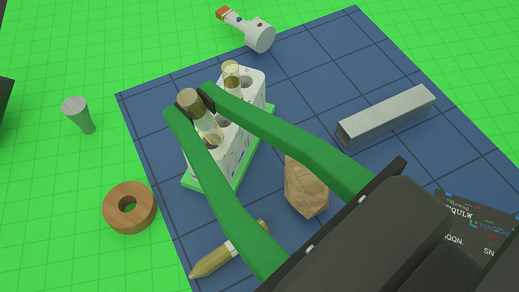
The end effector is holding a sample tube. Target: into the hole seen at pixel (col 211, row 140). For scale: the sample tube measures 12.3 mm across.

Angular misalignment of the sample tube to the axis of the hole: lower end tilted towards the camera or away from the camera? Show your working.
Lower end at [220, 143]
50 mm back along its center line: [196, 110]
If it were straight, that would be at [211, 98]
The difference has a component of 6.6 px towards the camera
At about 1.29 px/mm, that's 6.6 / 1.29 = 5.1 mm
Its top leans asin(5.1 / 50) = 6° that way, so its lower end points away from the camera
Answer: Away

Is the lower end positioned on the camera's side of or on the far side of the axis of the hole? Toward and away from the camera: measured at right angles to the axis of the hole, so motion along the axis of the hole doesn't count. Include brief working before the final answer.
Lower end at [220, 143], hole at [211, 140]
Gap along the axis ≈ 0.5 mm
Pushed straight in, it lands at [220, 143]
Its miss has a component of 5.0 px towards the camera
Scale that way ≈ 1.16 px/mm
Offset = 5.0 / 1.16 = 4.3 mm
Answer: Camera's side

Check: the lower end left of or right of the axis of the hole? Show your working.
Lower end at [220, 143], hole at [211, 140]
Gap along the axis ≈ 0.5 mm
Pushed straight in, it lands at [220, 143]
Its miss has a component of 8.5 px right
Scale that way ≈ 1.4 px/mm
Offset = 8.5 / 1.4 = 6.1 mm
Answer: Right

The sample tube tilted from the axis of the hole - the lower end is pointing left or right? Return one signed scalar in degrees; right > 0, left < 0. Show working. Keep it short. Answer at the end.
Lower end at [220, 143]
50 mm back along its center line: [196, 110]
If it were straight, that would be at [211, 98]
The difference has a component of 17.6 px left
At about 1.66 px/mm, that's 17.6 / 1.66 = 10.6 mm
Its top leans asin(10.6 / 50) = 12° that way, so its lower end points right
Answer: +12
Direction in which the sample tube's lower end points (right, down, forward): [0.21, 0.40, 0.89]
